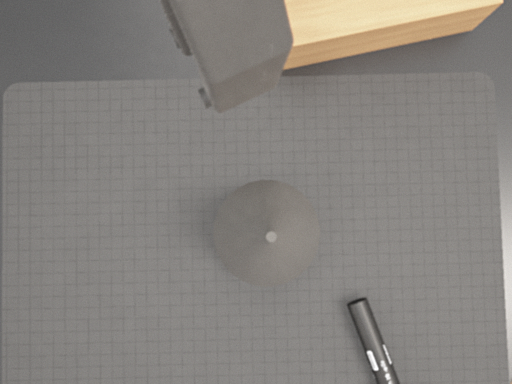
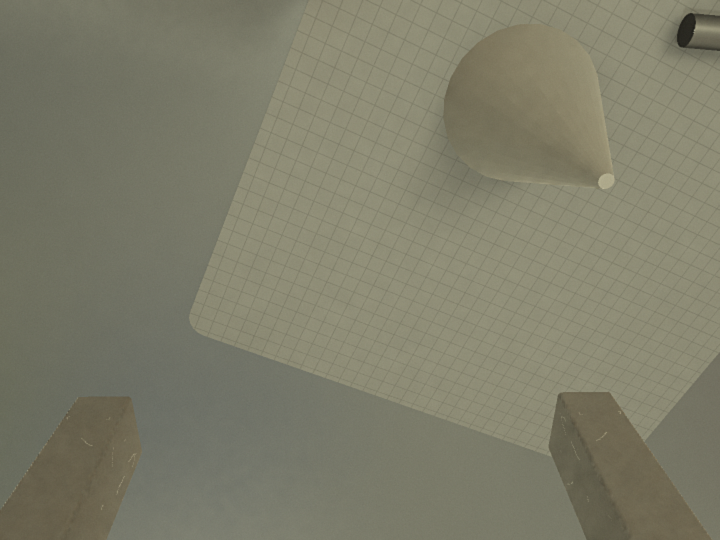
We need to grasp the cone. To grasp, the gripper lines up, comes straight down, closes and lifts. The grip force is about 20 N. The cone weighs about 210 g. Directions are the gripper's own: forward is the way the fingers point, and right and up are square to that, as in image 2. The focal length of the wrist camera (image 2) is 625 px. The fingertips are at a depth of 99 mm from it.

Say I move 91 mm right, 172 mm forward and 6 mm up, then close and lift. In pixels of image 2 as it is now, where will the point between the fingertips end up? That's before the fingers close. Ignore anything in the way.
(571, 124)

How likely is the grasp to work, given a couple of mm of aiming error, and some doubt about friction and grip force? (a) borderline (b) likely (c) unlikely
a
